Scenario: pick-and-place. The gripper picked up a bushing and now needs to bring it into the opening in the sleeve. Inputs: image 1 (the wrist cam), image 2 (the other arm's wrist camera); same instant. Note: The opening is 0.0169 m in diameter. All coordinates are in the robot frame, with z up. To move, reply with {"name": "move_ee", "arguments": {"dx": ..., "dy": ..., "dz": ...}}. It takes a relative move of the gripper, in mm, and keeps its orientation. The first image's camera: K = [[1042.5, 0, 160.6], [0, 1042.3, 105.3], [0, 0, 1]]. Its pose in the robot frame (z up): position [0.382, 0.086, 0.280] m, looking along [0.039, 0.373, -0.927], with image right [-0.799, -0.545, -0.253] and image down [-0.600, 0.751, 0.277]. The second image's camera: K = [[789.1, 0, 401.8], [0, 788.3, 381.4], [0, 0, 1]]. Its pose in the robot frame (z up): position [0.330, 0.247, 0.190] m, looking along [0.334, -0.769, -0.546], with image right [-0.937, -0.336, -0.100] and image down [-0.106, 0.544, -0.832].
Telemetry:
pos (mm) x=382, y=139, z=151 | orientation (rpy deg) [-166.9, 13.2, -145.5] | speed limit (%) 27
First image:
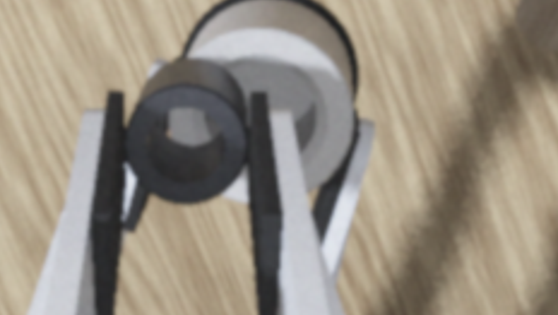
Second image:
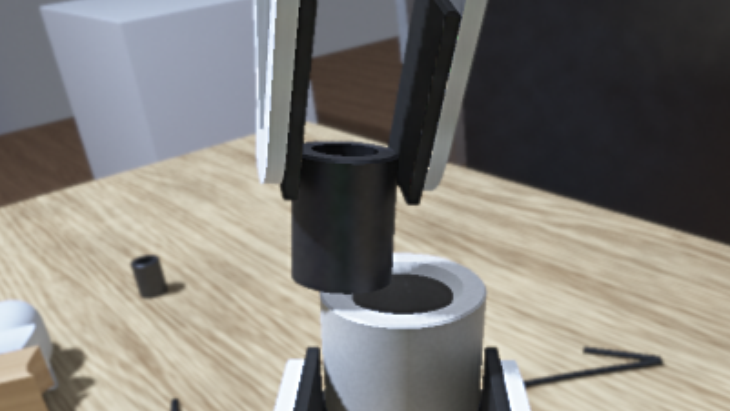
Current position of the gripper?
x=382, y=139, z=151
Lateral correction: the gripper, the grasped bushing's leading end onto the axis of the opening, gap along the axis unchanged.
{"name": "move_ee", "arguments": {"dx": -9, "dy": -4, "dz": -1}}
